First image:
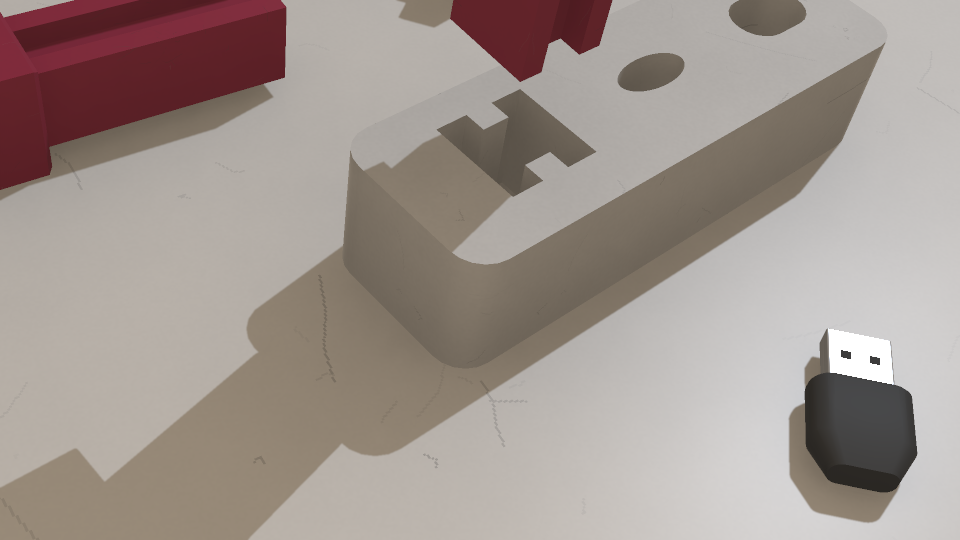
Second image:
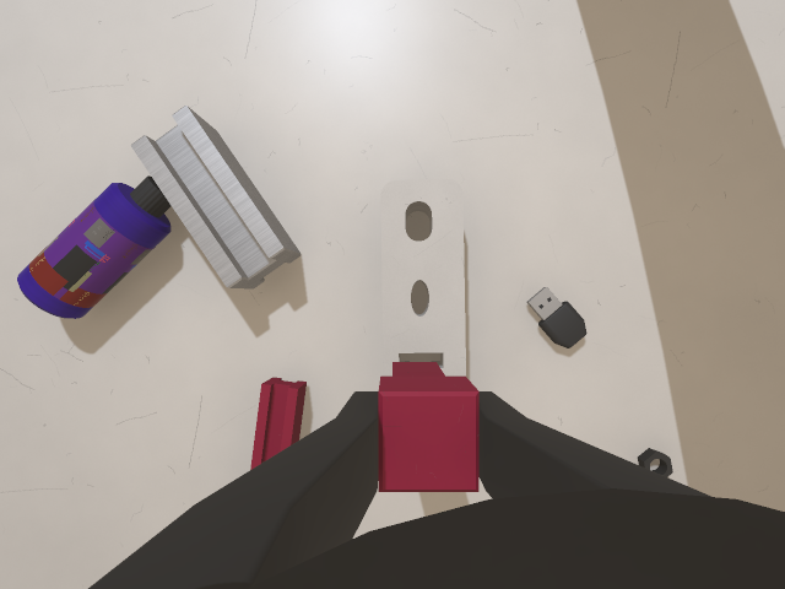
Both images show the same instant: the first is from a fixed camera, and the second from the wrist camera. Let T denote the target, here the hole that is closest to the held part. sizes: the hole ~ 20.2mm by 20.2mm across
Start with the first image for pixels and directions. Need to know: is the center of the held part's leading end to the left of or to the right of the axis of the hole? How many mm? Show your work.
Tip at [524, 32], hole at [516, 140]
Gap along the axis ≈ 21.5 mm
Pushed straight in, it lands at [506, 129]
Its miss has a component of 12.2 px to the left
Scale that way ≈ 5.66 px/mm
Offset = 12.2 / 5.66 = 2.2 mm
Answer: Left, 2.2 mm
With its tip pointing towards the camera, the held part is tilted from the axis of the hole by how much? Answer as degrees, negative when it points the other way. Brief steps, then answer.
If it were straight, the held part would be seen about 53° from end-on
It's seen about 52° from end-on
Its back end leans 53 - 52 = 1° nearer to the camera, so its tip points further from the camera
Answer: -1
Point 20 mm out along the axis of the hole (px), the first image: [534, 50]
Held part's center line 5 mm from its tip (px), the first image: [530, 8]
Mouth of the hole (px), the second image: [421, 375]
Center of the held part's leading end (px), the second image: [414, 383]
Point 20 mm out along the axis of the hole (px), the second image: [422, 383]
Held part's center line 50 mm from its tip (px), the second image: [422, 417]
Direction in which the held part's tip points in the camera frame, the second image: [0.00, 0.00, 1.00]
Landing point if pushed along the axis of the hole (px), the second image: [414, 374]
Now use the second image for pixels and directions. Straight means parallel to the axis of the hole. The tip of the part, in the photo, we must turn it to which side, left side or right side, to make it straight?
right
